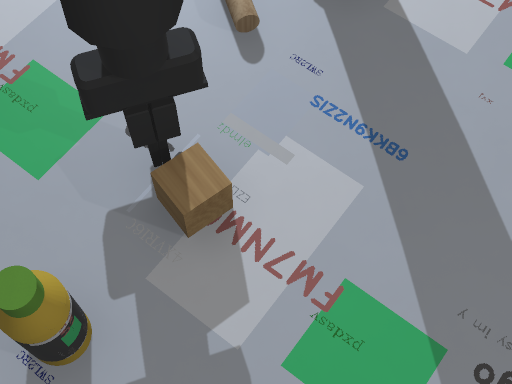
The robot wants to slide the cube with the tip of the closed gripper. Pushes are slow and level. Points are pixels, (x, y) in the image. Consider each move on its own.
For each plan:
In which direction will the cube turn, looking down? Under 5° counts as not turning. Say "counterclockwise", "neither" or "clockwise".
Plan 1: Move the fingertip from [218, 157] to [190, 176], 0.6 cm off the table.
counterclockwise
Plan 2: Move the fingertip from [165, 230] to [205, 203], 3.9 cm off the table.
counterclockwise
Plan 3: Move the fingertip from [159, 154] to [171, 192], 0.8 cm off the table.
counterclockwise
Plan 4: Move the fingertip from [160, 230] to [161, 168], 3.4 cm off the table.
clockwise
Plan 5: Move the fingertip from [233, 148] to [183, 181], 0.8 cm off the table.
counterclockwise
